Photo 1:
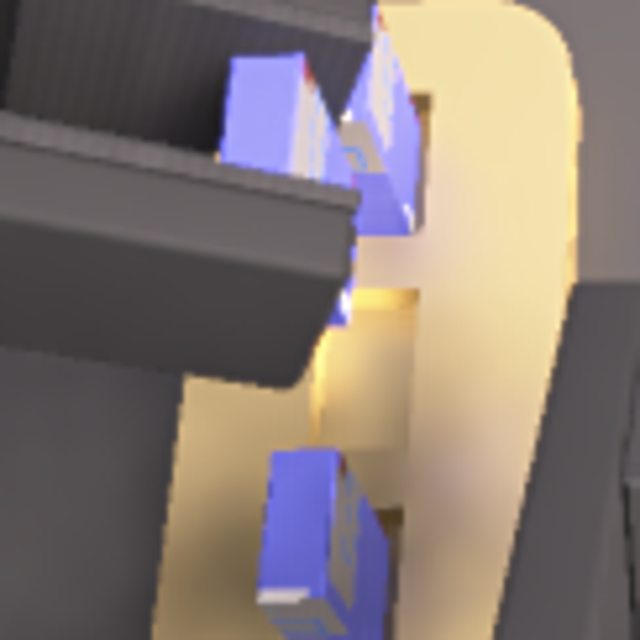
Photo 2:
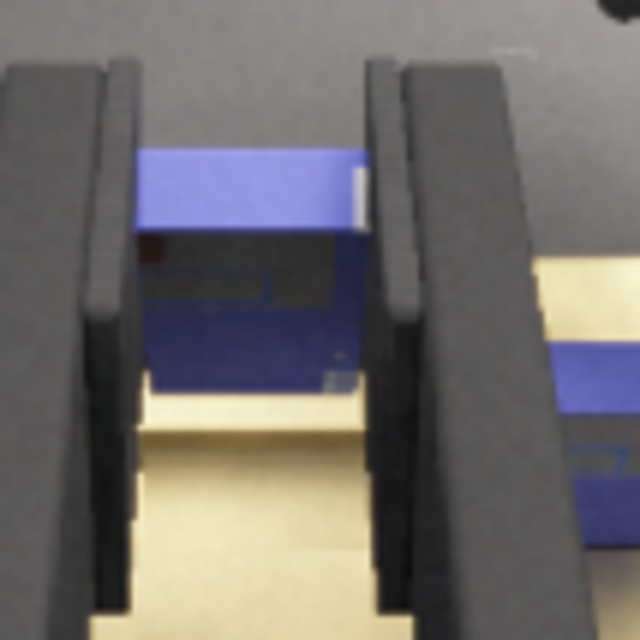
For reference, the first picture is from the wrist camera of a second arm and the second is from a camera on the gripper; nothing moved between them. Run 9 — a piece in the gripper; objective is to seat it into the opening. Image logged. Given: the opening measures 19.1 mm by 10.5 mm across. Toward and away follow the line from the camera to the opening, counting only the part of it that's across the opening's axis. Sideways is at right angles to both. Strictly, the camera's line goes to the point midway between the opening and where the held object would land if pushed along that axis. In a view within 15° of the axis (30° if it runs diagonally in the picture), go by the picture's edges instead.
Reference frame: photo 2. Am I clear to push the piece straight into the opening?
Yes. It's lined up and straight, so push it straight in.

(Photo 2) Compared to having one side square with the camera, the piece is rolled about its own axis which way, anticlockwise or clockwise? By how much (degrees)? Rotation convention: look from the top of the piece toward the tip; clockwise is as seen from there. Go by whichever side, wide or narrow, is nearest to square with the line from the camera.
Clockwise, 0.1 degrees

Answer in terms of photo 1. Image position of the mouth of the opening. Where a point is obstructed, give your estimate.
(364, 367)

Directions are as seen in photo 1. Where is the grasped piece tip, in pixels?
(323, 262)

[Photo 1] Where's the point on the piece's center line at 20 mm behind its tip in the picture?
(268, 146)

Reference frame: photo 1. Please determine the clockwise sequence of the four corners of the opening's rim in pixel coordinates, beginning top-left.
(322, 291), (419, 287), (408, 447), (307, 451)

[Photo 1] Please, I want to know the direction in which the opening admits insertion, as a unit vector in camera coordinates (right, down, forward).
[0.01, 0.46, 0.89]

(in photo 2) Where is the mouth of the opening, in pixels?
(261, 488)

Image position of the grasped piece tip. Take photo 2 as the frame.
(252, 359)

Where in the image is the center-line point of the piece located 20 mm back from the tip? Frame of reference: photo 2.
(252, 216)

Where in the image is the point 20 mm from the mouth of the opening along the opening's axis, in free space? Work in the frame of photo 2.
(262, 371)

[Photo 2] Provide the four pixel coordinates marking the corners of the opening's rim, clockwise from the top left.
(142, 429), (380, 429), (384, 550), (138, 550)

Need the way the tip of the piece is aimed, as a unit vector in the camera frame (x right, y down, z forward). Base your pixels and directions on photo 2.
[0.00, 0.53, 0.85]

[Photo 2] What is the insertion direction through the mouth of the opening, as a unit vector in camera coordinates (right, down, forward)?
[0.00, 0.53, 0.85]

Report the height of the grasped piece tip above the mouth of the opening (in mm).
20.7 mm

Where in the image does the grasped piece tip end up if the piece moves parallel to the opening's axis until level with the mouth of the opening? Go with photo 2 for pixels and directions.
(252, 482)

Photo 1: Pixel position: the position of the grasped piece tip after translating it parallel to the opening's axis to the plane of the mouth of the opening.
(370, 361)

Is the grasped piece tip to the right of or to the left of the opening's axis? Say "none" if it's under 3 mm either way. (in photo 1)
none

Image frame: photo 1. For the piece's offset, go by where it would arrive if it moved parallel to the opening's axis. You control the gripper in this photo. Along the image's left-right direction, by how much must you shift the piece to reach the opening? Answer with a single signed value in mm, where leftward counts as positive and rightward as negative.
+0.8 mm
